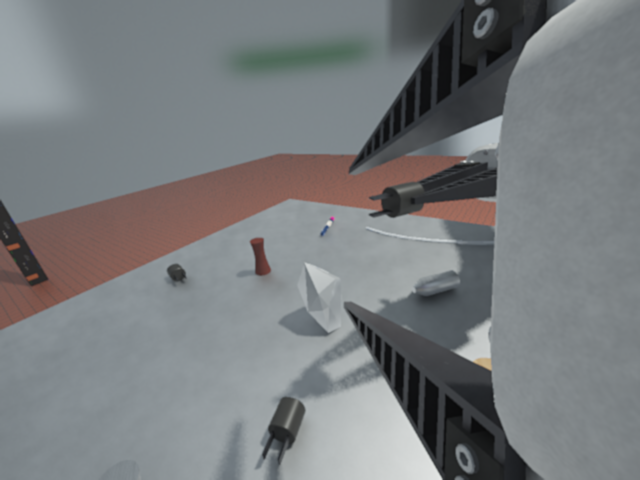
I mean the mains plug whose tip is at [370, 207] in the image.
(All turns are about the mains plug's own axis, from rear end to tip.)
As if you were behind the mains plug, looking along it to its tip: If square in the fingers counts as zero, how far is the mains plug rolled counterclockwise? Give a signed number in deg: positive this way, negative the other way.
8

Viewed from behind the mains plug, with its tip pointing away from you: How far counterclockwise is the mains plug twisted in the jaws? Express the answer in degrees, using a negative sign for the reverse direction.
8

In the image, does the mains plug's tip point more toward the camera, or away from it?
Toward
